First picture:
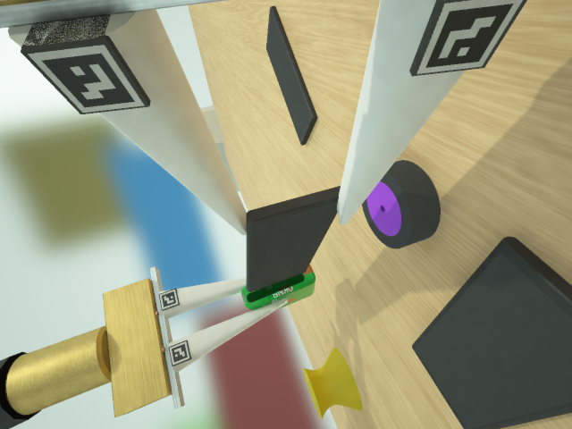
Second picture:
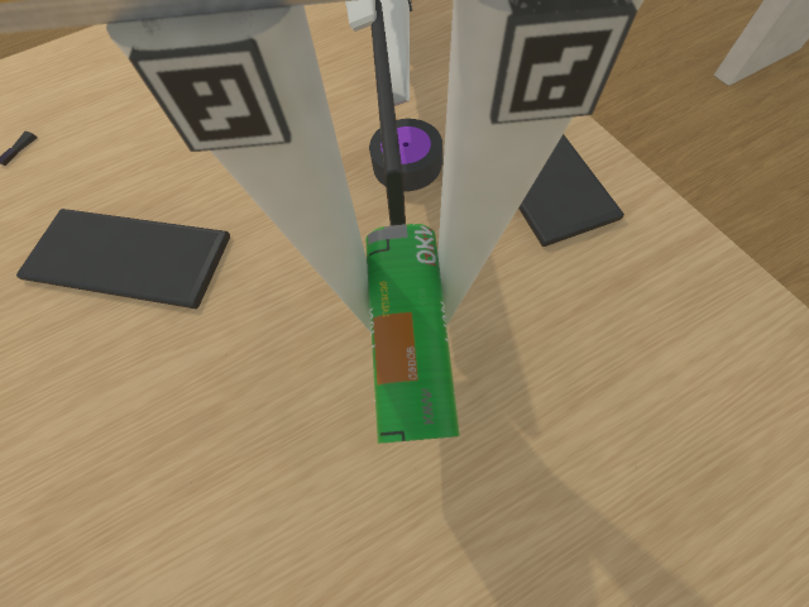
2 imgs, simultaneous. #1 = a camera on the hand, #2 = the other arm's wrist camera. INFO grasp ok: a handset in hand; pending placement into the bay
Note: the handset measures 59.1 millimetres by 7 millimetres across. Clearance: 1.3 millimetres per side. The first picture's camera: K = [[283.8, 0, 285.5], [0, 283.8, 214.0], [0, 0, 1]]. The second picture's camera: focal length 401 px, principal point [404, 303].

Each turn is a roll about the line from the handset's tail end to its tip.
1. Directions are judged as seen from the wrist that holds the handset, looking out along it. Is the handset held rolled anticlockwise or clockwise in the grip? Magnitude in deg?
Anticlockwise, 17°
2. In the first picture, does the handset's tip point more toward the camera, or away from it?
Away
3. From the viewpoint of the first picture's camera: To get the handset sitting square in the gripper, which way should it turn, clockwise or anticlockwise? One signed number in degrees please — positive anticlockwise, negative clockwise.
-17
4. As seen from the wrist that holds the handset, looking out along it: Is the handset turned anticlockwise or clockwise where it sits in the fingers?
Anticlockwise
